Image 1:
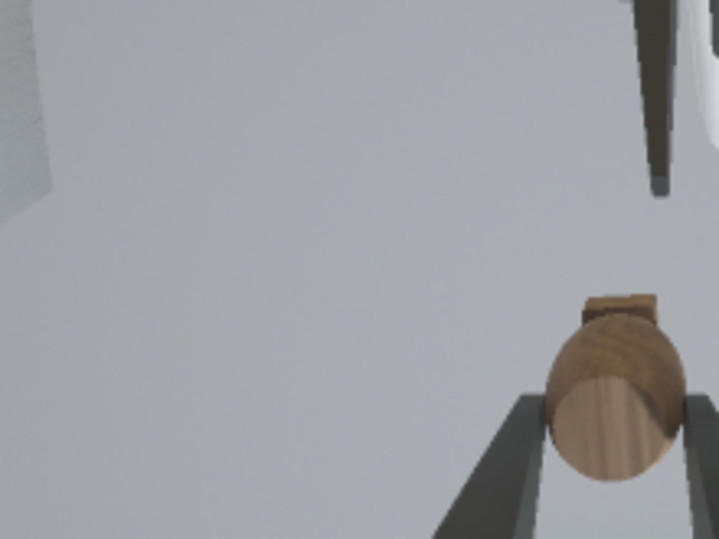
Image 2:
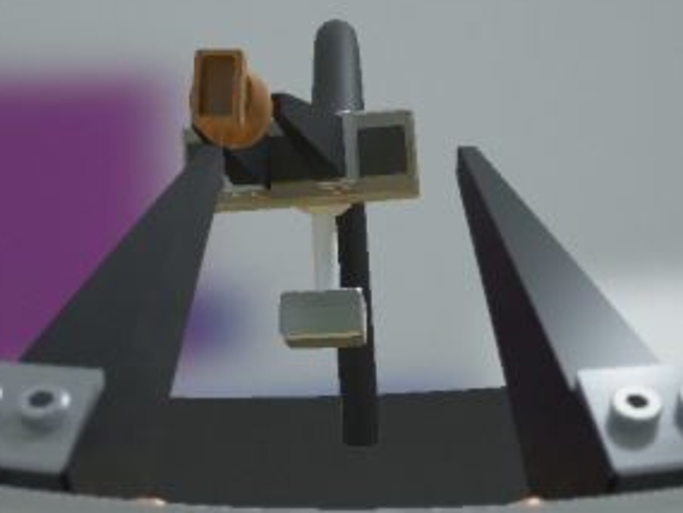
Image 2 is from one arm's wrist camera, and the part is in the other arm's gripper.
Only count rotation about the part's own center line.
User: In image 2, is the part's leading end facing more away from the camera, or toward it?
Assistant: Toward

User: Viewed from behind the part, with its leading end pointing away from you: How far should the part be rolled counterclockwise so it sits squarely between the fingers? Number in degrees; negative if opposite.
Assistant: -5

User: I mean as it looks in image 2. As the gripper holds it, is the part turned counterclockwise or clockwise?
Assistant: Clockwise
